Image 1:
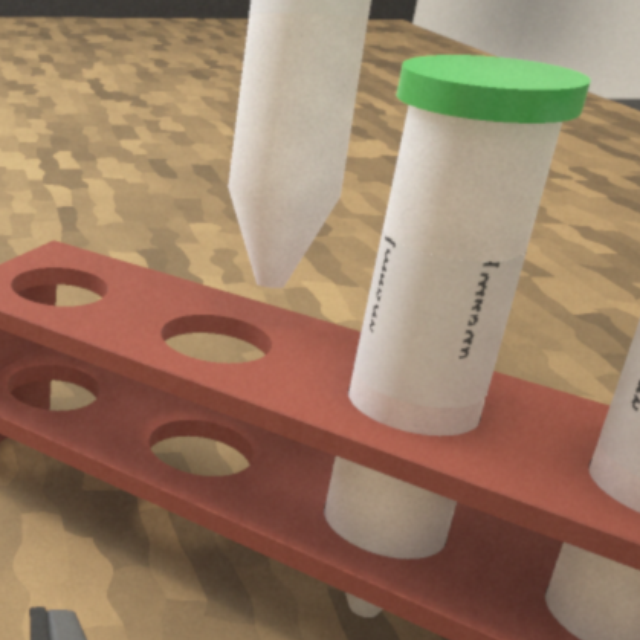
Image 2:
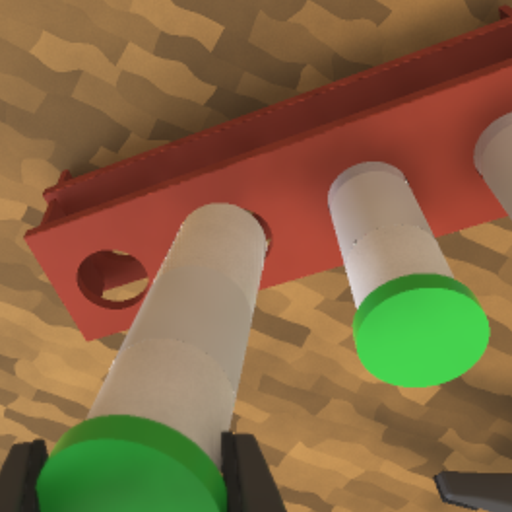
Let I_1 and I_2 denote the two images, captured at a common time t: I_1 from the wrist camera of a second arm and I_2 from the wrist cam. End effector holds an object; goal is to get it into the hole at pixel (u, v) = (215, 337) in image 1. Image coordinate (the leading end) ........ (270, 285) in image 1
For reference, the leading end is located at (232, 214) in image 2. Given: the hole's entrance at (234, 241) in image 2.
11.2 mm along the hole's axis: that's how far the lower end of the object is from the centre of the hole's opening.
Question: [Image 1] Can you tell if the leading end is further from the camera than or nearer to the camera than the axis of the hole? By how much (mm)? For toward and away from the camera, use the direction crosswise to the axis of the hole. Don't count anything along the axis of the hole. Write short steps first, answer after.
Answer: Image 1: leading end at (270, 285), hole at (215, 337)
Image 2: leading end at (232, 214), hole at (234, 241)
Let g be the gap along the axis, d the offset away from image 1's camera, and s the offset to the right in image 1
s ≈ 11.9 mm
In image 1 it looks 15.9 mm out along the axis: 0.9 g + 0.43 d - 0.01 s = 15.9
In image 2 it looks -9.4 mm out along the axis: 0.54 g - 0.63 d - 0.56 s = -9.4
Solving: g = 11.2 mm, d = 13.9 mm
So: further, 13.9 mm
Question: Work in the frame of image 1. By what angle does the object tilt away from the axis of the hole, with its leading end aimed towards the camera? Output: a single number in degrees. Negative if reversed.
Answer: 12
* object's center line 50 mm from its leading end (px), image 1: (296, 94)
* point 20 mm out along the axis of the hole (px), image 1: (225, 267)
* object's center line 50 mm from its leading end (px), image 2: (209, 280)
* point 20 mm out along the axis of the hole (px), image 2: (235, 271)
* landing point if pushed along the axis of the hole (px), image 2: (231, 198)
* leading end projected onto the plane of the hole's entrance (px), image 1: (264, 322)
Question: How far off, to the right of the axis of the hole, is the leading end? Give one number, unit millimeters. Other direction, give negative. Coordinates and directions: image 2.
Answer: -0.3
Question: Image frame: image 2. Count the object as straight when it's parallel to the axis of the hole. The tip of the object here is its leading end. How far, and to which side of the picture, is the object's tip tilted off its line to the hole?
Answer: 8° to the right
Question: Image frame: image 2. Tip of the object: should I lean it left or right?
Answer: Left.
